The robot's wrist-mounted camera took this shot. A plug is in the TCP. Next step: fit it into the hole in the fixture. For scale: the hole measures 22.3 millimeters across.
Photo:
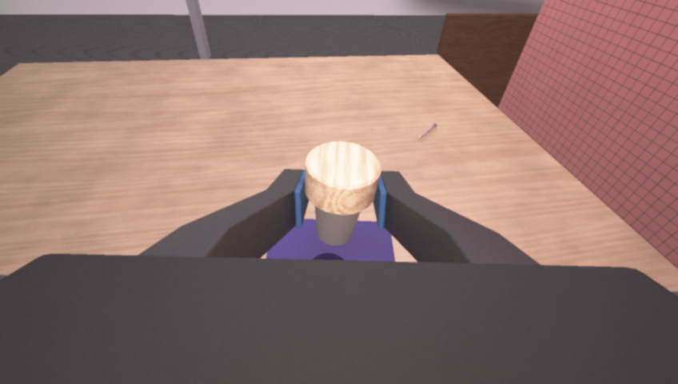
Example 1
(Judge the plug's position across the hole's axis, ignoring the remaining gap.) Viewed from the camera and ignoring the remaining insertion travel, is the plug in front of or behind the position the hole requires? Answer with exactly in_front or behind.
behind
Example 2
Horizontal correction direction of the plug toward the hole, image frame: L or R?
L
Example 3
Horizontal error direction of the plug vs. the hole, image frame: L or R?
R
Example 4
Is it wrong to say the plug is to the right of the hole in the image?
No
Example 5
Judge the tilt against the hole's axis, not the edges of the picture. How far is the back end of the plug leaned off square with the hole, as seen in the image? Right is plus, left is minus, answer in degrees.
3°
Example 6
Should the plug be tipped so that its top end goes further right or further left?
left
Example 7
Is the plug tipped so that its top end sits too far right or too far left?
right
